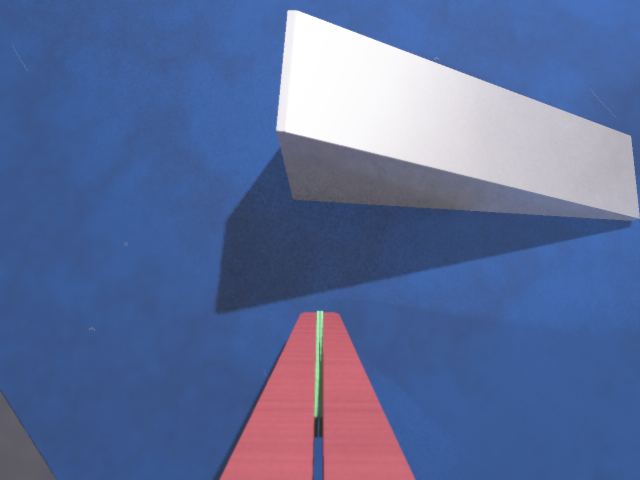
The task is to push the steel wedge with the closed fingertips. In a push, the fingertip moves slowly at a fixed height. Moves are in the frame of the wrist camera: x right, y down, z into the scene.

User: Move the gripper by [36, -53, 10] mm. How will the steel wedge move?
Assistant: It slides along with almost no turn.
